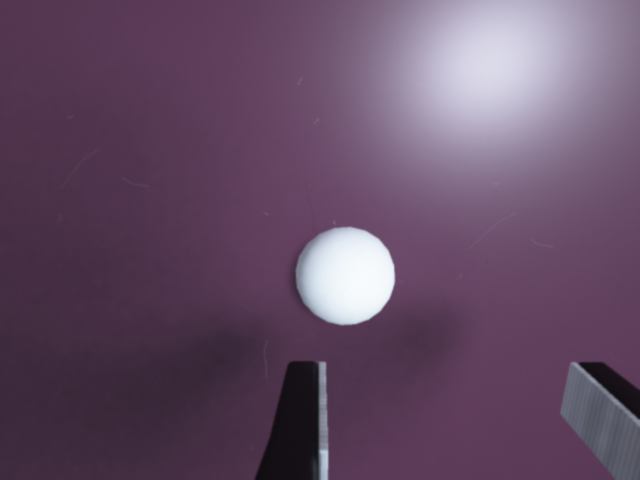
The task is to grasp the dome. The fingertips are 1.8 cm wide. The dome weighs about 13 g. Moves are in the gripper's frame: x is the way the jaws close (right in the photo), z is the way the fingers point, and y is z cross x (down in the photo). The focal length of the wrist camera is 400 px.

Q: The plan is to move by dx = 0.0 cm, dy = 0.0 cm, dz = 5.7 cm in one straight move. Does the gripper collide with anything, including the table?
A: Yes

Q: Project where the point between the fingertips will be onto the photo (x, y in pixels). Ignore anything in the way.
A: (405, 306)

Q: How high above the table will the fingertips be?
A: 0.4 cm

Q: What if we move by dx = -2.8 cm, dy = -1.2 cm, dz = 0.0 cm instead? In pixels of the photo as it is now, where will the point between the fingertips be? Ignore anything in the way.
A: (353, 352)

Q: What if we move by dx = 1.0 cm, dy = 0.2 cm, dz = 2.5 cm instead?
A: (450, 349)

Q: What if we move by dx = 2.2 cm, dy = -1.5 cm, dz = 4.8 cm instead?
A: (466, 282)

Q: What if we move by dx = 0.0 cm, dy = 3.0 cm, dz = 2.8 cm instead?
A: (416, 409)

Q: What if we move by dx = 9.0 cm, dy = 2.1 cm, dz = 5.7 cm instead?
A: (598, 349)

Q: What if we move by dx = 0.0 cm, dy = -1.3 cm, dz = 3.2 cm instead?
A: (421, 303)
